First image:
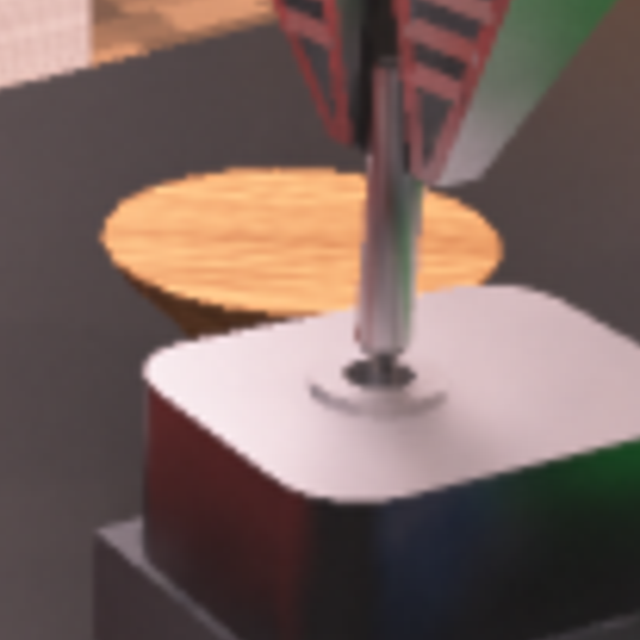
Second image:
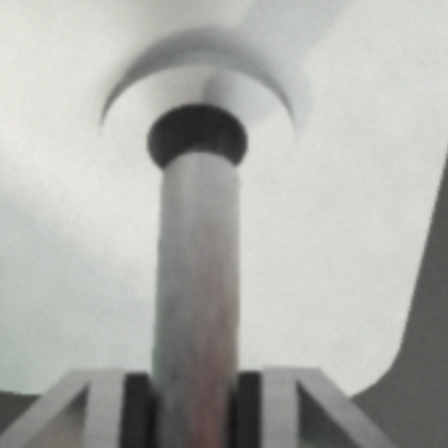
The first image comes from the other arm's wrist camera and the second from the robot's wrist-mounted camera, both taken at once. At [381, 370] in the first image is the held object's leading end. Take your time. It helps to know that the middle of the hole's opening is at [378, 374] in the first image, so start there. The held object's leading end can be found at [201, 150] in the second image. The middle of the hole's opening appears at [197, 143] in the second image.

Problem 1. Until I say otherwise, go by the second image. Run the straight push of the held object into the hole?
Yes. It's lined up and straight, so push it straight in.
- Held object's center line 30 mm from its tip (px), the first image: [400, 120]
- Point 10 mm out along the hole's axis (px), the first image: [383, 292]
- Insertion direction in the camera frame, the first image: [-0.04, 0.92, 0.39]
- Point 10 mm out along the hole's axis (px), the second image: [196, 229]
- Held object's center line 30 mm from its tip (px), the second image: [193, 435]
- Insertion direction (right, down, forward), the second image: [0.02, -0.79, 0.62]
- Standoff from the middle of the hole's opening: 0.2 mm
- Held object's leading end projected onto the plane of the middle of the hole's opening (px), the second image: [201, 148]
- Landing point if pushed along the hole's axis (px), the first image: [381, 372]
